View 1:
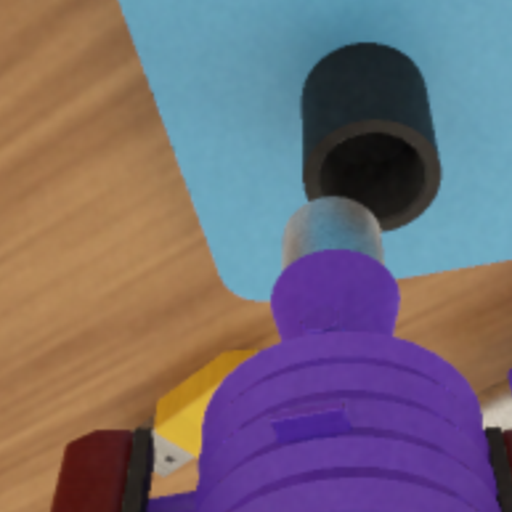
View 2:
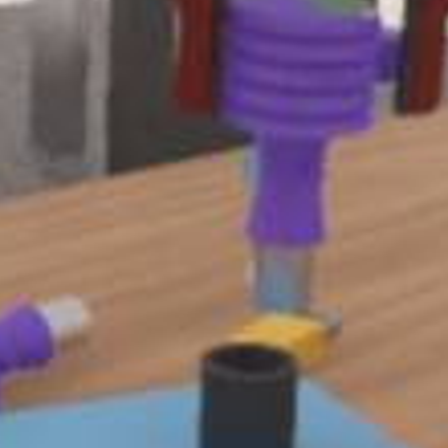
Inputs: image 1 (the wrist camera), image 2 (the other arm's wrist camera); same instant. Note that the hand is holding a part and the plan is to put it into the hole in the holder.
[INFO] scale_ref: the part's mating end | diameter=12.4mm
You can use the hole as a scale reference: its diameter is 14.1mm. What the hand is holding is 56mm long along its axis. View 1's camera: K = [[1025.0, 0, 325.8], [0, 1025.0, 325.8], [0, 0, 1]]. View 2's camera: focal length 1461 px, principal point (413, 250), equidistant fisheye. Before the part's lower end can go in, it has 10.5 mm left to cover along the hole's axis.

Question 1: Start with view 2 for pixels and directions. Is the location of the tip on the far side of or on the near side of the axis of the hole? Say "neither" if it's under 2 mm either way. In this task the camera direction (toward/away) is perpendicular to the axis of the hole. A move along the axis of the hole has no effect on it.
Far side
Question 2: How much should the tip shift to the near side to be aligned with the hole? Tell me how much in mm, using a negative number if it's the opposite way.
3
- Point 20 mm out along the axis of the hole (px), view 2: (253, 255)
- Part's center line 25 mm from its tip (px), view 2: (290, 172)
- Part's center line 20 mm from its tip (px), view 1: (337, 338)
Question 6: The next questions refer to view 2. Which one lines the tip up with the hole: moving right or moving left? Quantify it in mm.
Left, 5 mm
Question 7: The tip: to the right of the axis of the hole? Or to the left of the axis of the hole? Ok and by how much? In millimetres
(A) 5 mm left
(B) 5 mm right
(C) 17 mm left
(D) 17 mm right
B
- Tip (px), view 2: (280, 301)
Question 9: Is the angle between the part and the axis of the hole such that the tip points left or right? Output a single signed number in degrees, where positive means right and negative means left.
-1.4
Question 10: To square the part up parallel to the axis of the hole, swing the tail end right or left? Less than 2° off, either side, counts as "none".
none
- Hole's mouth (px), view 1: (372, 179)
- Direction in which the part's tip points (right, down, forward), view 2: [-0.10, 0.93, 0.35]
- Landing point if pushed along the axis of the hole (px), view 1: (329, 186)
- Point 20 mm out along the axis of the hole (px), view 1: (382, 278)
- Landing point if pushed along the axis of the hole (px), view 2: (277, 355)
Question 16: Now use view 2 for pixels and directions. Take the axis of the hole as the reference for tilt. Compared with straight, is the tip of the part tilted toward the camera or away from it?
The tip is tilted 4.4° away from the camera.
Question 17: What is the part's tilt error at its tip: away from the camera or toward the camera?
The tip is off by 4.4° away from the camera.
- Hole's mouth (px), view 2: (249, 359)
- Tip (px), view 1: (331, 236)
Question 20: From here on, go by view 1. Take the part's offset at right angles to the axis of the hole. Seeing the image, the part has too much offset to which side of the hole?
The left
